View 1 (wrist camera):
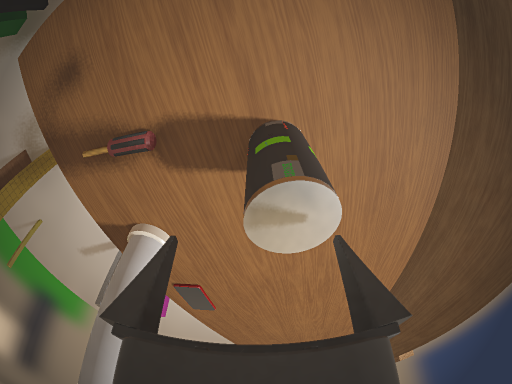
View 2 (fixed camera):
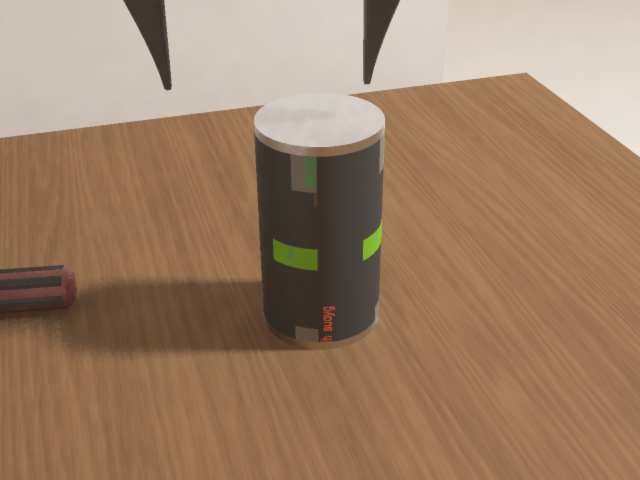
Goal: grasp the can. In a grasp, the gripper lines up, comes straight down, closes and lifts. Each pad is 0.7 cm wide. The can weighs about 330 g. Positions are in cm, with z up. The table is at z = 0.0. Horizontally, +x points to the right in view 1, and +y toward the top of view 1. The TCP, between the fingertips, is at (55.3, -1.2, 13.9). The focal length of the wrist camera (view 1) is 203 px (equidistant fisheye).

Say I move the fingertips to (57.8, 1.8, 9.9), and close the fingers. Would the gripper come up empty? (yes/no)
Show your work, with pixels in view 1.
Open fingertips: (221, 161) and (359, 164)
Their height above the table: 9.9 cm
Way in: clear.
The fingers overlap it by 2.3 cm from their tips.
They meet a corner or a slope.
That's too steep for friction to hold.
Answer: yes
